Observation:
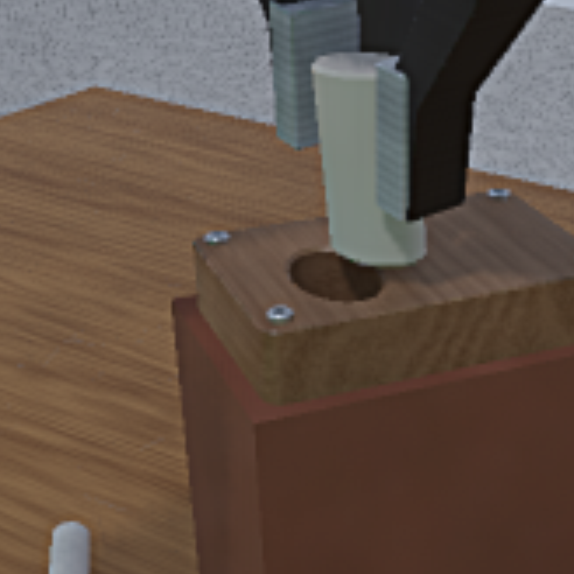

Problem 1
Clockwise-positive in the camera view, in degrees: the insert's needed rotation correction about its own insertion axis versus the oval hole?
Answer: 12°
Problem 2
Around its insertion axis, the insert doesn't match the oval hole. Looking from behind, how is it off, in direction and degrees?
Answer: Counter-clockwise by 12°
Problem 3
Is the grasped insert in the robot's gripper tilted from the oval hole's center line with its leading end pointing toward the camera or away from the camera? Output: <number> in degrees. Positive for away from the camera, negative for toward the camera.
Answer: -3
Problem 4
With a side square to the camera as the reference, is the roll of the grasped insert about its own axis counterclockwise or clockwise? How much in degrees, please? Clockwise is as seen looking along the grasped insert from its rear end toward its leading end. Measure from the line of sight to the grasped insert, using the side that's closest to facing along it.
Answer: Counterclockwise, 33 deg
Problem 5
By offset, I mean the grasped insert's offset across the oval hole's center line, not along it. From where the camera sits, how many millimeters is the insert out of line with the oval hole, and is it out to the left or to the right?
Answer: 9.5 mm, to the right
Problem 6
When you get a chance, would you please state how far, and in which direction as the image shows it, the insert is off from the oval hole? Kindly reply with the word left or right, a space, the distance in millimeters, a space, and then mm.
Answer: right 9.5 mm
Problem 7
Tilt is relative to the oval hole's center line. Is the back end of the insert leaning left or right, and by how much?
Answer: Left, 4°
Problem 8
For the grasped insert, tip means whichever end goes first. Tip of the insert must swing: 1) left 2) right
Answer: 1
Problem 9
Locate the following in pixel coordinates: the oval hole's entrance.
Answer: (335, 272)
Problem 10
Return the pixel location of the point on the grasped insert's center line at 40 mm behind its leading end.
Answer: (361, 68)
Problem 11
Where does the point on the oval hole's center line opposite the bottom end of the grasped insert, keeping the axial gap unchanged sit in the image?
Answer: (335, 258)
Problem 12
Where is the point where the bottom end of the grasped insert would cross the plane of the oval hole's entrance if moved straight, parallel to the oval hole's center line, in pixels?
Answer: (378, 265)
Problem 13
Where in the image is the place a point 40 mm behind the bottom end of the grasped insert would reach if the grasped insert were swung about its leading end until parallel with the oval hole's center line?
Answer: (376, 70)
